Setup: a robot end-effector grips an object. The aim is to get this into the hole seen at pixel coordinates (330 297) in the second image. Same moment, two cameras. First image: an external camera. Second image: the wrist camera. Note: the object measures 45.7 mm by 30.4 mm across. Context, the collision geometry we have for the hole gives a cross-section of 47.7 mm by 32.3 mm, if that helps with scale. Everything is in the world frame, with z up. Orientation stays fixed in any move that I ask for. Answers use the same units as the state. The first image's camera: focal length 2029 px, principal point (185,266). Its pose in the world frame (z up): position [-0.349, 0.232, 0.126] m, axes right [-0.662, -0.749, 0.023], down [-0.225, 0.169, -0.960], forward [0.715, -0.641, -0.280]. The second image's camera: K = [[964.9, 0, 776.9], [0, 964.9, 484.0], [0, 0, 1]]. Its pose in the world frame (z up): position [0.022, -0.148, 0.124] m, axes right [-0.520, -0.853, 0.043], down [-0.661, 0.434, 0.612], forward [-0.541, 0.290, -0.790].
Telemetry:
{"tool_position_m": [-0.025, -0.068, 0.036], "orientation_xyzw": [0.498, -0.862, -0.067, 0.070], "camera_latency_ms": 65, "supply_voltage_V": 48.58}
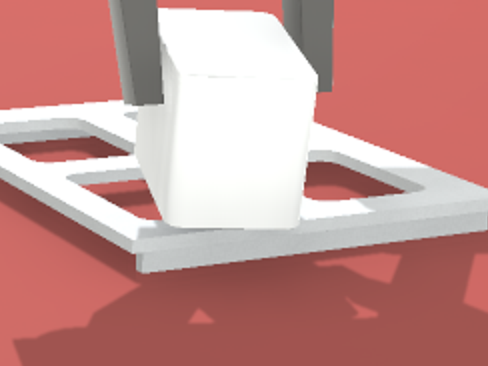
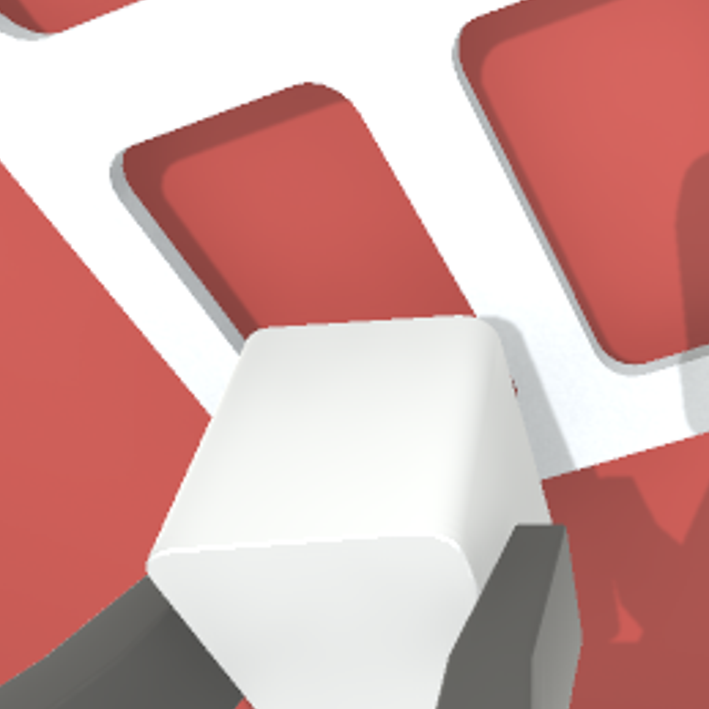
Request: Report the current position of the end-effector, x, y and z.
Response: [-0.025, -0.068, 0.036]
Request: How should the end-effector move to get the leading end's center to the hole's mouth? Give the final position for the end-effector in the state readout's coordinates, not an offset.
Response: [-0.003, -0.072, 0.030]
